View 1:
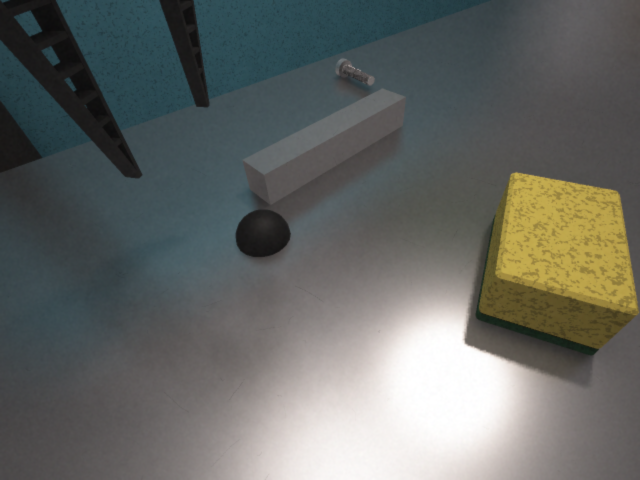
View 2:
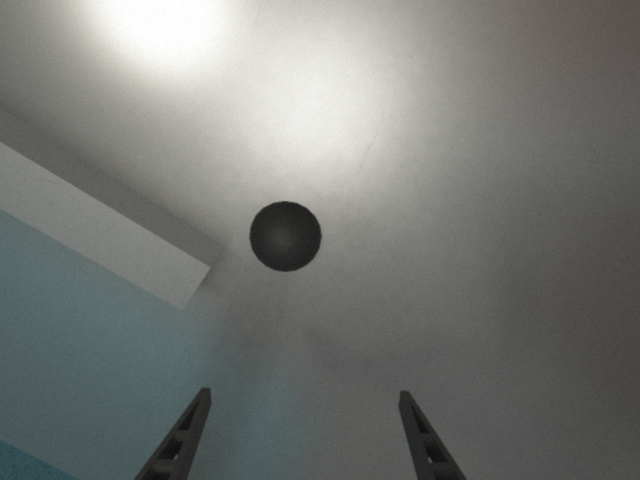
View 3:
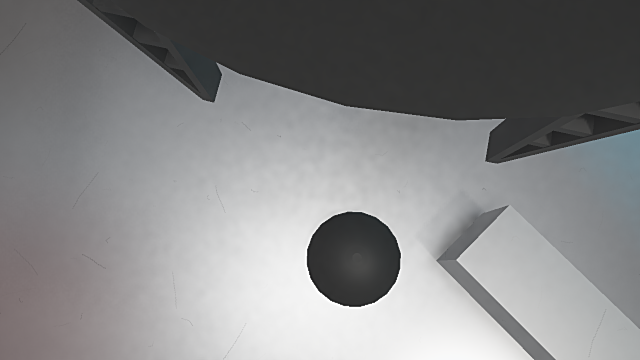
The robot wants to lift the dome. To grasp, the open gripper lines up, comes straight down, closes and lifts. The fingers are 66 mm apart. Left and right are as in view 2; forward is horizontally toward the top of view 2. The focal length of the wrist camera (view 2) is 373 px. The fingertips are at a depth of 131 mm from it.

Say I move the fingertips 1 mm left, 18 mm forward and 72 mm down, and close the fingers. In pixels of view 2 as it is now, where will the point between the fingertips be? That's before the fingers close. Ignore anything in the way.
(306, 266)

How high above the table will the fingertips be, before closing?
10 mm

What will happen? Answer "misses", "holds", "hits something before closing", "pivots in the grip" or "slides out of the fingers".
slides out of the fingers

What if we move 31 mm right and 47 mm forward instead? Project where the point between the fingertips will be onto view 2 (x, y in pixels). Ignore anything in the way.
(405, 275)
